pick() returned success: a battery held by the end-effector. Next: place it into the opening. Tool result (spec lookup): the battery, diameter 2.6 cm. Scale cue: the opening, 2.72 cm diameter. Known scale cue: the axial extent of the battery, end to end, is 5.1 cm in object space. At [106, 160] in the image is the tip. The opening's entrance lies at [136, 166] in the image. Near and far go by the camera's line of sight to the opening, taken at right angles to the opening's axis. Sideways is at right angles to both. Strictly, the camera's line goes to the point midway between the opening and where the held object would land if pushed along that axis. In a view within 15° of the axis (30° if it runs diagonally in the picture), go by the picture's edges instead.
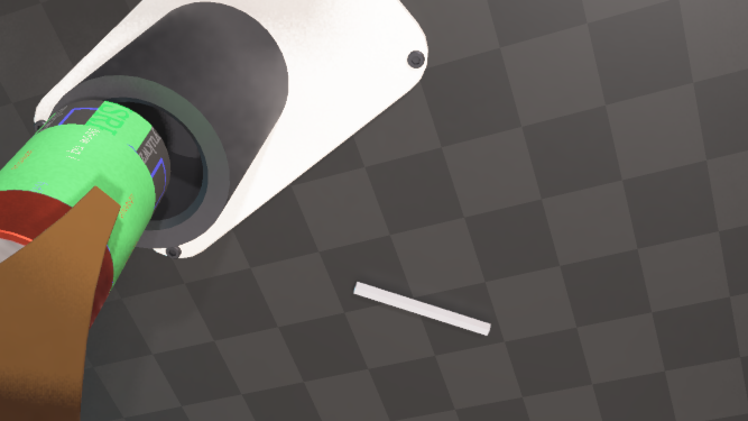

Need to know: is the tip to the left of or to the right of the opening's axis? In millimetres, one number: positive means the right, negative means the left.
-5.2
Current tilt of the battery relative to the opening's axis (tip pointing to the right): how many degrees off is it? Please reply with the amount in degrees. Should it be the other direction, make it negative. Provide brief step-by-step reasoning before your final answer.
Tip at [106, 160]
10 mm back along its center line: [89, 182]
If it were straight, that would be at [85, 181]
The difference has a component of 4.0 px to the right
At about 5.51 px/mm, that's 4.0 / 5.51 = 0.7 mm
Its rear end leans asin(0.7 / 10) = 4° that way, so its tip points to the left
So: -4
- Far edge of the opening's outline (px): [100, 205]
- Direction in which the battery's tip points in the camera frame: [0.01, -0.51, 0.86]
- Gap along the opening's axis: 5.3 mm
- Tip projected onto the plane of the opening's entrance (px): [116, 149]
